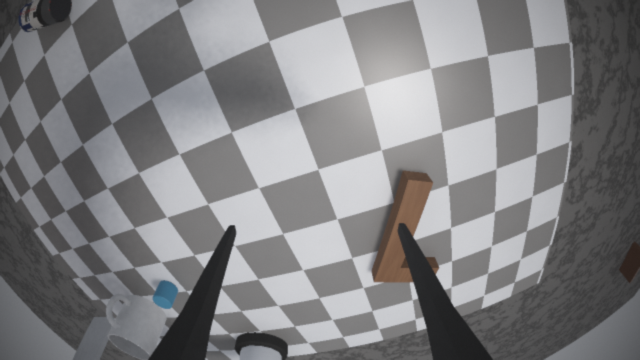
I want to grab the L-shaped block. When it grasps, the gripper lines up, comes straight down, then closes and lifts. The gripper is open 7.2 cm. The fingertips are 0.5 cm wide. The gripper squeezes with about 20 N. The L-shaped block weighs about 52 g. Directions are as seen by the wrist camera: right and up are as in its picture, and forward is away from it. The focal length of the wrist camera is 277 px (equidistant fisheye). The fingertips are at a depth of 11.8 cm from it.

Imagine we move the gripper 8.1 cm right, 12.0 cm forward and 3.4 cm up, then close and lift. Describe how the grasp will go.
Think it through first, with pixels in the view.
Open fingertips: [370, 165] and [445, 165]
Their height above the table: 0.9 cm
Way in: clear.
Between the pads: nothing. They close 0.7 cm to the side of it.
Answer: The fingers miss it, and close on air.

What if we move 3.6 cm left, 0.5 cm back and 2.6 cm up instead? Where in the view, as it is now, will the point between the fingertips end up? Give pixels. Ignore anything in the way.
[232, 168]

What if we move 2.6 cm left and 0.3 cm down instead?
[257, 235]
